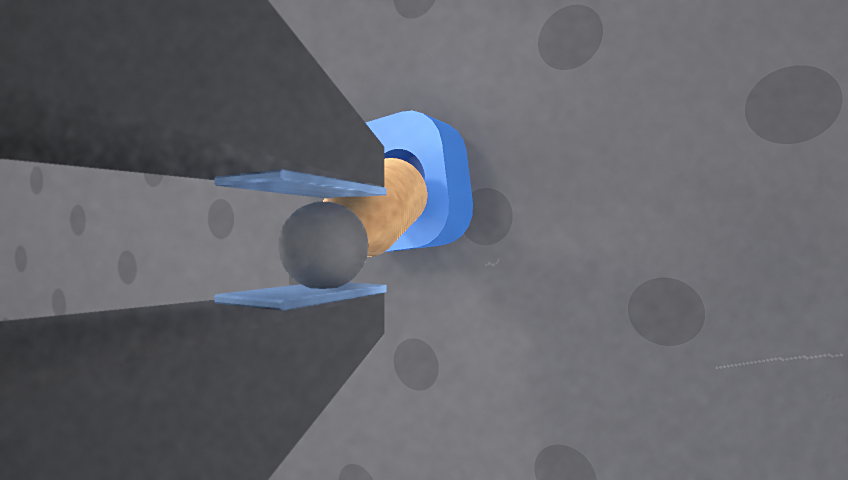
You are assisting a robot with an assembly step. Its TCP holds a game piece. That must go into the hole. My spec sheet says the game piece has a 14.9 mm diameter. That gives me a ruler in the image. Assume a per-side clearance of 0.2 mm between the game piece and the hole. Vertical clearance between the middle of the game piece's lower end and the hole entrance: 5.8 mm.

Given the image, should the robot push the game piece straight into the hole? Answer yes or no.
No. Tilt the game piece's back end 16.1° up in the image and 15.4° away from the camera, pivoting on its leading end. Shift the game piece 2.2 mm up in the image and 3.6 mm away from the camera. Then push it straight in.

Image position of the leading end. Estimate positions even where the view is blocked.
(394, 192)

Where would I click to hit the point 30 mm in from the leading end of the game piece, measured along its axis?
(331, 239)

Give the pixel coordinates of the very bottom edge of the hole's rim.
(392, 215)

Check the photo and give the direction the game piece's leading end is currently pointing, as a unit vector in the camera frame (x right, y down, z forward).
[0.27, -0.34, 0.90]

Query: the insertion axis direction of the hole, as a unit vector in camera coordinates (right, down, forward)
[0.49, -0.03, 0.87]

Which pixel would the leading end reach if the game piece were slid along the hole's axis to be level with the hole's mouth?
(408, 193)

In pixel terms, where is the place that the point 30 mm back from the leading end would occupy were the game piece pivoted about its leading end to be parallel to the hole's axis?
(291, 180)
